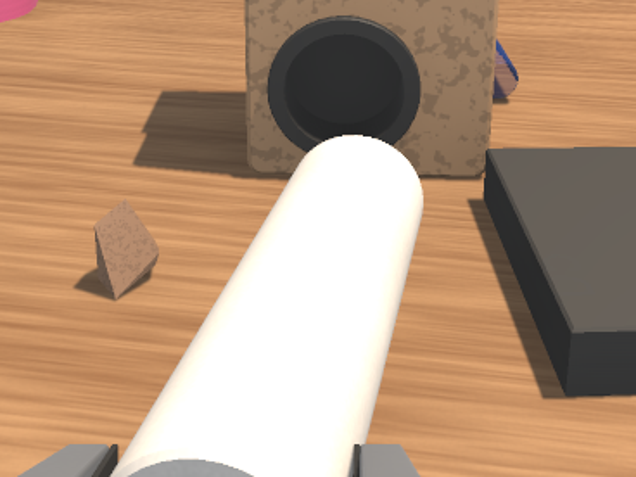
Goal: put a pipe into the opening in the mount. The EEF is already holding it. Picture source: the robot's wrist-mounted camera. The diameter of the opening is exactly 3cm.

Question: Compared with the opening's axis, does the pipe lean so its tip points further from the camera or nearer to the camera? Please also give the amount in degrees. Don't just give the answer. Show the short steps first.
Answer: Tip at (356, 198)
50 mm back along its center line: (309, 311)
If it were straight, that would be at (356, 330)
The difference has a component of 16.7 px nearer to the camera
At about 5.11 px/mm, that's 16.7 / 5.11 = 3.3 mm
Its tail end leans asin(3.3 / 50) = 4° that way, so its tip points further from the camera
Answer: 4 degrees further
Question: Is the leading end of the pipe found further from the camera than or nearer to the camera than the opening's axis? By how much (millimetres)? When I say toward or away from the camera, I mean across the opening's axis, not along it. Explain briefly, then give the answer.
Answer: Tip at (356, 198), opening at (344, 92)
Gap along the axis ≈ 38.7 mm
Pushed straight in, it lands at (356, 129)
Its miss has a component of 37.4 px further from the camera
Scale that way ≈ 3.74 px/mm
Offset = 37.4 / 3.74 = 10.0 mm
Answer: 10.0 mm further
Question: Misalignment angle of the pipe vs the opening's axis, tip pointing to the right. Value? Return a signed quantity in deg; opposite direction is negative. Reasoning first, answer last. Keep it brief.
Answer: Tip at (356, 198)
50 mm back along its center line: (309, 311)
If it were straight, that would be at (356, 330)
The difference has a component of 47.0 px to the left
At about 5.9 px/mm, that's 47.0 / 5.9 = 8.0 mm
Its tail end leans asin(8.0 / 50) = 9° that way, so its tip points to the right
Answer: +9
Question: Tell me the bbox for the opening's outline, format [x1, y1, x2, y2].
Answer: [283, 34, 404, 147]
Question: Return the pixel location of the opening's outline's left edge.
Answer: (283, 91)
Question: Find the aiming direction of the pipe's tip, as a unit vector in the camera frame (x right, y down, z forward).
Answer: [0.15, -0.25, 0.95]
